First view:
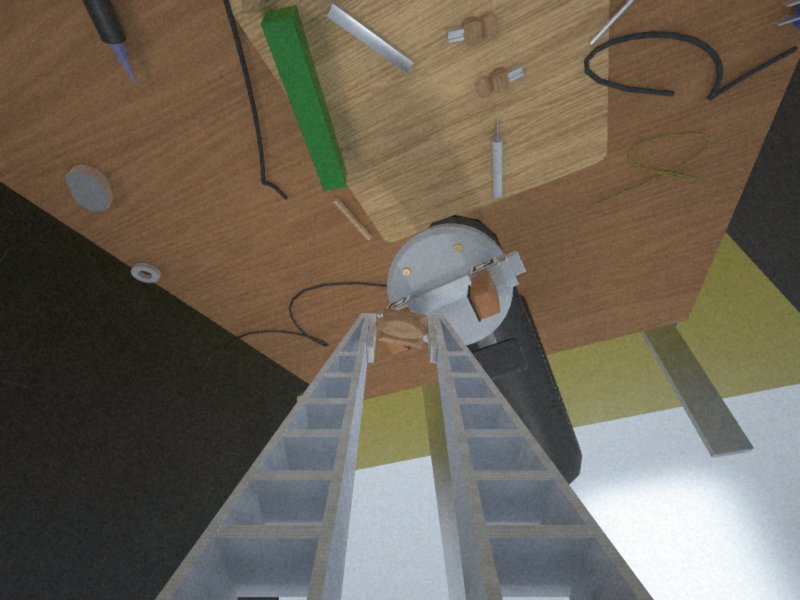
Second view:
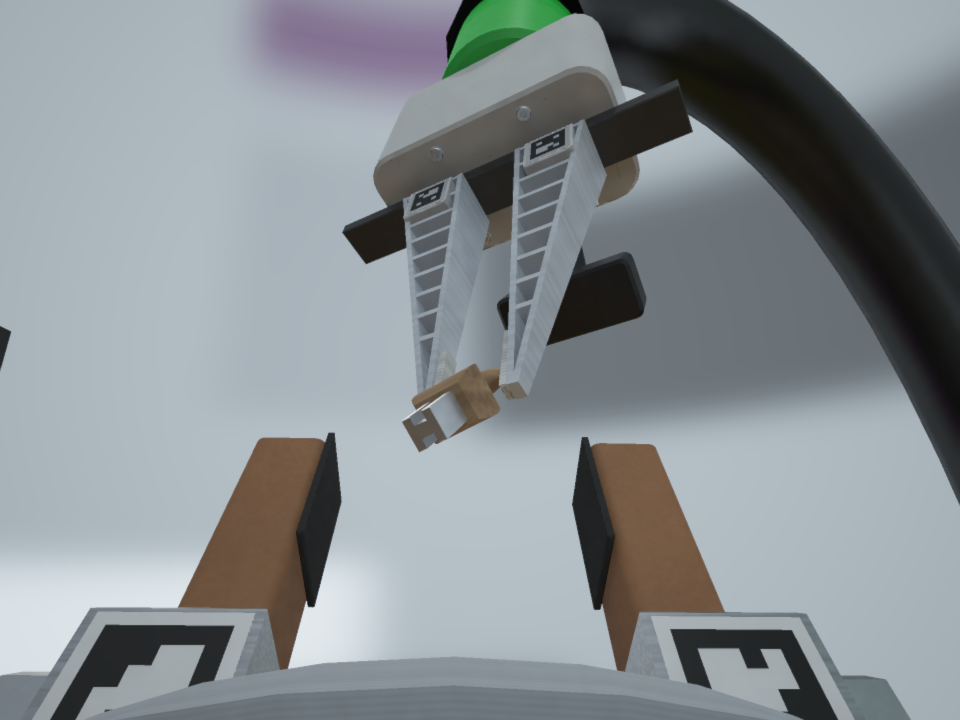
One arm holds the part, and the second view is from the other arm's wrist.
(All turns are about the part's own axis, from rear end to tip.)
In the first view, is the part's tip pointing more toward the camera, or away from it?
Away
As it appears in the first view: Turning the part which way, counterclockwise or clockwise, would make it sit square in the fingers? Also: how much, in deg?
10.6° counterclockwise
